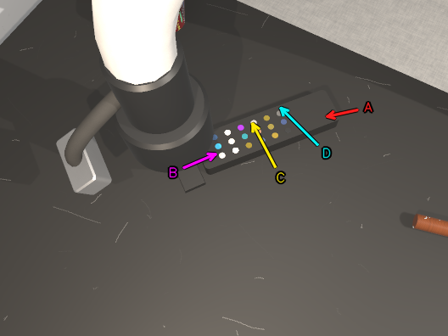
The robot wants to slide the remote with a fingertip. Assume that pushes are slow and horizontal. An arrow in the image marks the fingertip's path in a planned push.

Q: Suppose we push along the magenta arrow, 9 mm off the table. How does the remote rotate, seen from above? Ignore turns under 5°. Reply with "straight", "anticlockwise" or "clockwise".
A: straight
